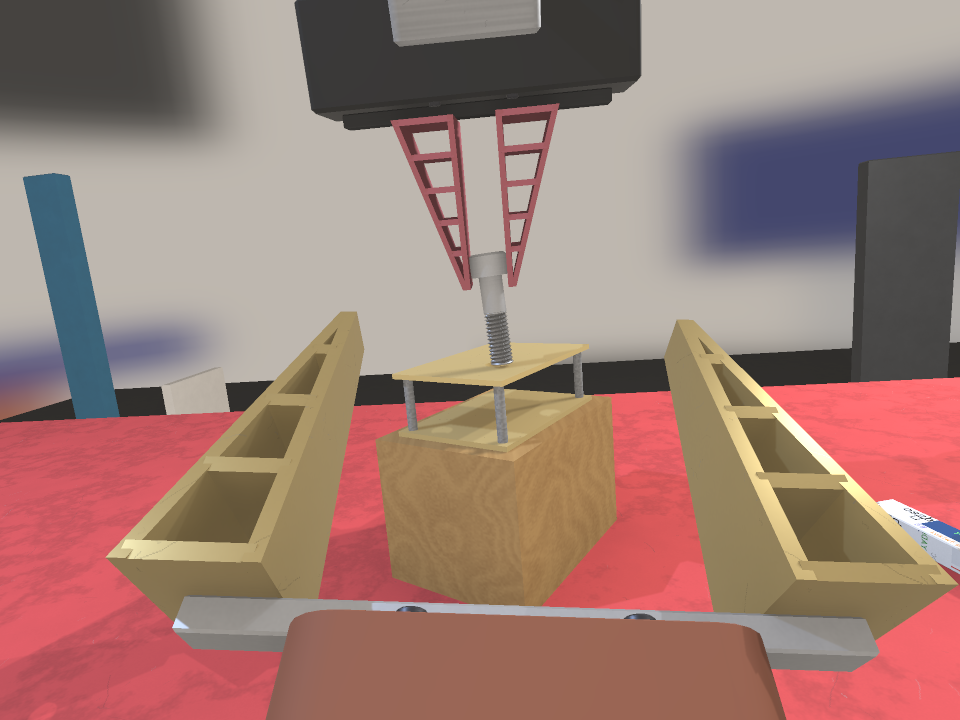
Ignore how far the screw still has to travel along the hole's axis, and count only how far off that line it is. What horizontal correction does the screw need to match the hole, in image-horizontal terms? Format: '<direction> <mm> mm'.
left 2.3 mm

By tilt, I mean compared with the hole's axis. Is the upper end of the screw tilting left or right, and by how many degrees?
Left, 3 degrees
